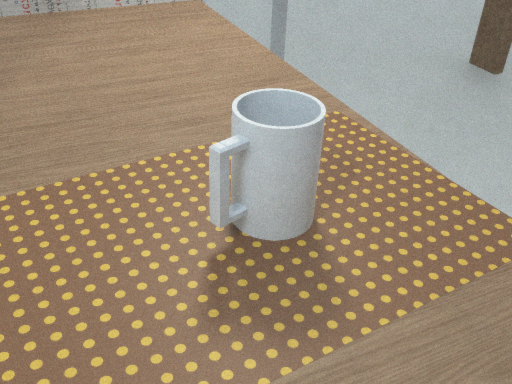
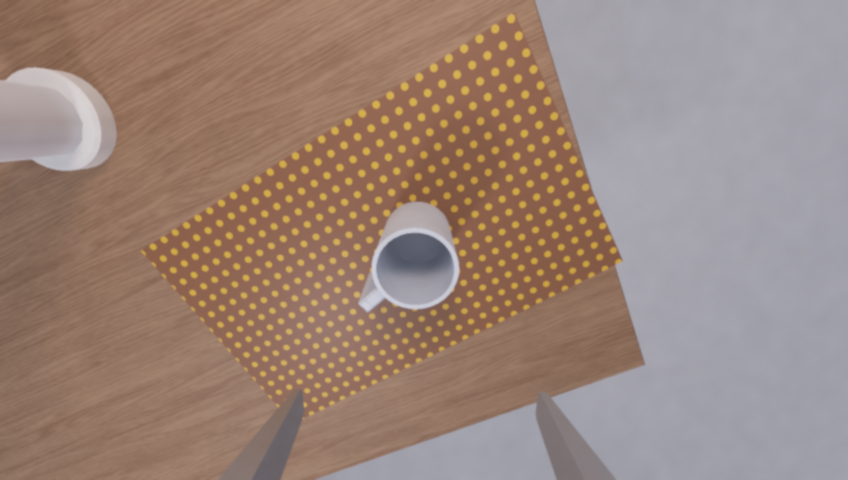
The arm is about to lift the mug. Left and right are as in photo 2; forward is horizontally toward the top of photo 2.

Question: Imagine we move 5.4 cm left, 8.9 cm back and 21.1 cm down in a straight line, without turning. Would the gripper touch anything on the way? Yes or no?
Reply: No
